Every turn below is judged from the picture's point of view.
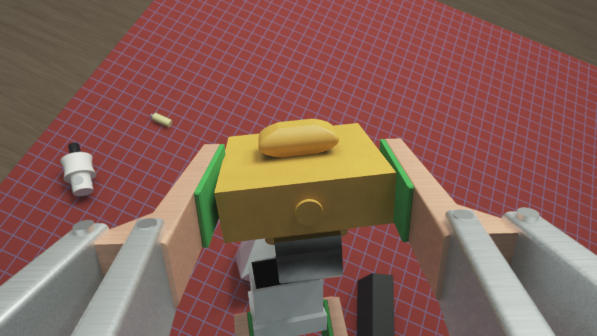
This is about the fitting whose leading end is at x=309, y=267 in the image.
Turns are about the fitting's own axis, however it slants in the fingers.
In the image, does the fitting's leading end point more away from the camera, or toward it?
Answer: away

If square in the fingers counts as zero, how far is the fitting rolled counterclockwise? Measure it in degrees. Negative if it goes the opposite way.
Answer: 5
